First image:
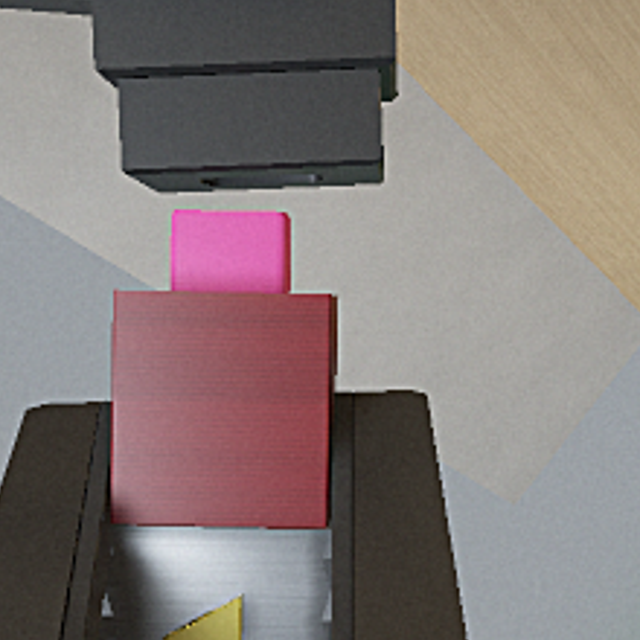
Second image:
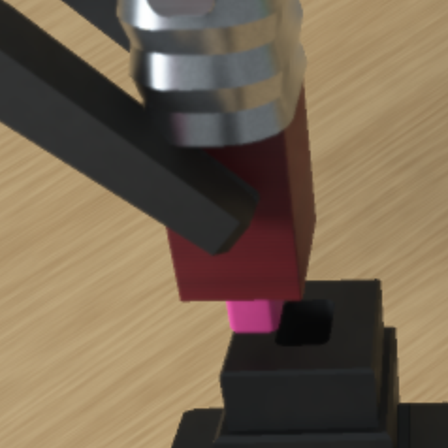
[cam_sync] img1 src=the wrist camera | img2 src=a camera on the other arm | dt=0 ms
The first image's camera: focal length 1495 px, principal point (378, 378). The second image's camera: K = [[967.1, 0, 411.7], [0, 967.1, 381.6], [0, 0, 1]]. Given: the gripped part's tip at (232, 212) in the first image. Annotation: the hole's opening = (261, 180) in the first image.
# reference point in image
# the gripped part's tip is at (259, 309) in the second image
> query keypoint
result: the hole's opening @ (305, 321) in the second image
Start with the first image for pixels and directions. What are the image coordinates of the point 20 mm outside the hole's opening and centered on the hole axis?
(271, 414)

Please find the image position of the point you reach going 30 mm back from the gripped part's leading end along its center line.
(226, 575)

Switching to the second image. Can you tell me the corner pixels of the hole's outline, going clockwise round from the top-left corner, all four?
(284, 300), (335, 299), (329, 345), (273, 346)

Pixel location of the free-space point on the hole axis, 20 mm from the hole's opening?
(287, 155)

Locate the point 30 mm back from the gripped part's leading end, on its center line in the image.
(221, 37)

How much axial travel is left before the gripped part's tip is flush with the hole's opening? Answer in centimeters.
0.31 cm

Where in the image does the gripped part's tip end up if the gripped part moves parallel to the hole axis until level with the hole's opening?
(262, 332)

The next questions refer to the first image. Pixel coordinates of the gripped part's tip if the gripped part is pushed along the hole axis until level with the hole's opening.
(230, 175)

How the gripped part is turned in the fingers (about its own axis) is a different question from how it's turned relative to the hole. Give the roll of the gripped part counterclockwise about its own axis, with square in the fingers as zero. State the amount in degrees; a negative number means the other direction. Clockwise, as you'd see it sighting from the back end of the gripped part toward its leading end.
0

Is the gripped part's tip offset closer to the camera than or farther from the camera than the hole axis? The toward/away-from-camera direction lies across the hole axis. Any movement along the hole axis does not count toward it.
Closer

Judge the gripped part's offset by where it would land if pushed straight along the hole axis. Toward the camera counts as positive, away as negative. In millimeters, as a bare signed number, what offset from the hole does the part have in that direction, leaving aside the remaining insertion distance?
4.4

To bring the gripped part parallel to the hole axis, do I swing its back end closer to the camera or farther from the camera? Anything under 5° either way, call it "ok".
ok

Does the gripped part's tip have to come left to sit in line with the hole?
No

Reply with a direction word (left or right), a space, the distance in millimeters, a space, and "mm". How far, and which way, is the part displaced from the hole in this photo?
left 2.6 mm

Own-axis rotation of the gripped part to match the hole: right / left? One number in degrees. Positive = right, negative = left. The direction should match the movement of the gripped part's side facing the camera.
0

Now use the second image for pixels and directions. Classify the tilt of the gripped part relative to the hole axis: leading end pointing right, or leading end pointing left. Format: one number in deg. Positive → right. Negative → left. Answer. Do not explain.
0

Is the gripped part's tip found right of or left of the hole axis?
Left

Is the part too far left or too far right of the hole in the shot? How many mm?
Left, 5.0 mm
